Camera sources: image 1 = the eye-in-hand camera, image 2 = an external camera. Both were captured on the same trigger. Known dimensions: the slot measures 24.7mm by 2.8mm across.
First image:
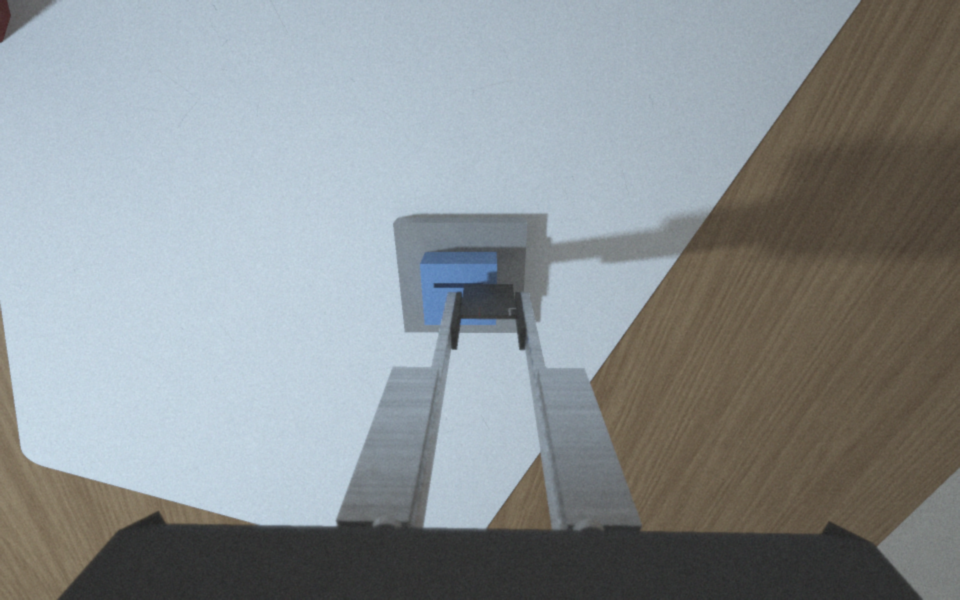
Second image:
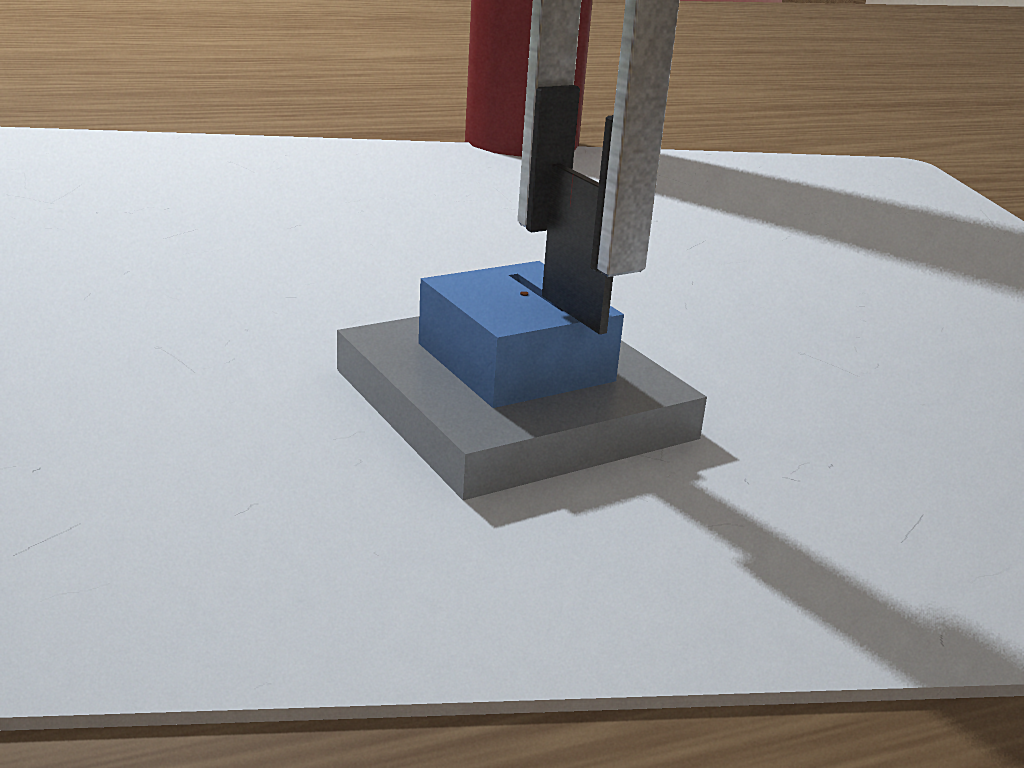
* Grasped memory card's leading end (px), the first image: (488, 285)
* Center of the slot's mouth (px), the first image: (458, 285)
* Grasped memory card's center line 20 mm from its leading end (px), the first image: (488, 304)
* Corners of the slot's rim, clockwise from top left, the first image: (433, 282), (483, 283), (483, 288), (433, 288)
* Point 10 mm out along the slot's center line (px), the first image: (456, 294)
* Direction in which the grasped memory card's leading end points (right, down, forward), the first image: [0.02, -0.45, 0.90]
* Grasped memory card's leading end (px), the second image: (573, 314)
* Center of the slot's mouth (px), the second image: (539, 291)
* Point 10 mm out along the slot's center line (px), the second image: (542, 252)
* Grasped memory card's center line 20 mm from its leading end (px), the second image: (581, 231)
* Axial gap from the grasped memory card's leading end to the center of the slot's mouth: 0.2 mm
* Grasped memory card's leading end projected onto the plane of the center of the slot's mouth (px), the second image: (573, 315)
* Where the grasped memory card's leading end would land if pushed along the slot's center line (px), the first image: (488, 285)
